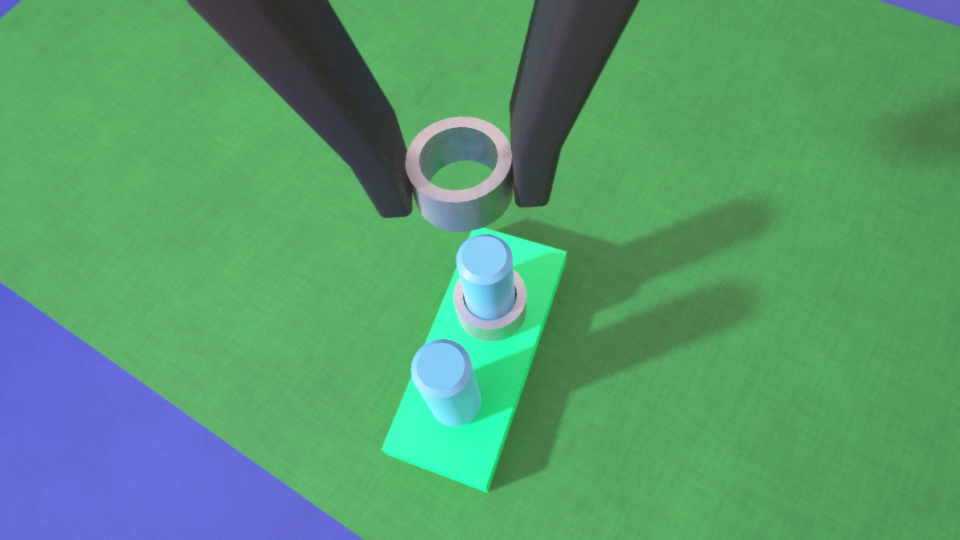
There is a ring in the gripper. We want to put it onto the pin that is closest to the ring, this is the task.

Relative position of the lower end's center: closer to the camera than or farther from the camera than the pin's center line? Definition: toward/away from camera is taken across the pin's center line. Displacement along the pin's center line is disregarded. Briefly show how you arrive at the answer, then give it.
Lower end at [463, 190], pin at [484, 256]
Gap along the axis ≈ 39.5 mm
Pushed straight on, it lands at [475, 254]
Its miss has a component of 3.6 px farther from the camera
Scale that way ≈ 2.75 px/mm
Offset = 3.6 / 2.75 = 1.3 mm
Answer: Farther
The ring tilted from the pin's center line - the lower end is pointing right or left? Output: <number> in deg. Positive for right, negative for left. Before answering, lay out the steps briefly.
Lower end at [463, 190]
10 mm back along its center line: [460, 167]
If it were straight, that would be at [460, 169]
The difference has a component of 0.0 px left
At about 3.88 px/mm, that's 0.0 / 3.88 = 0.0 mm
Its upper end leans asin(0.0 / 10) = 0° that way
Answer: 0
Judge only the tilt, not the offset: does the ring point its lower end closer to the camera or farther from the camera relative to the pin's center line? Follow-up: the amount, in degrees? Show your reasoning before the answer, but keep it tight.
Lower end at [463, 190]
10 mm back along its center line: [460, 167]
If it were straight, that would be at [460, 169]
The difference has a component of 2.0 px farther from the camera
At about 3.24 px/mm, that's 2.0 / 3.24 = 0.6 mm
Its upper end leans asin(0.6 / 10) = 3° that way, so its lower end points closer to the camera
Answer: Closer, 3 degrees
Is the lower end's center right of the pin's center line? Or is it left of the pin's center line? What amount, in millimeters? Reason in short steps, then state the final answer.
Lower end at [463, 190], pin at [484, 256]
Gap along the axis ≈ 39.5 mm
Pushed straight on, it lands at [475, 254]
Its miss has a component of 8.7 px left
Scale that way ≈ 3.07 px/mm
Offset = 8.7 / 3.07 = 2.8 mm
Answer: Left, 2.8 mm
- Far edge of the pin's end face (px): [480, 236]
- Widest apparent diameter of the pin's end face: 45 px
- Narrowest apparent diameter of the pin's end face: 40 px
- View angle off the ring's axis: 36 degrees
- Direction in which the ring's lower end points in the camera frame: [0.08, 0.48, 0.87]
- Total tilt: 4 degrees
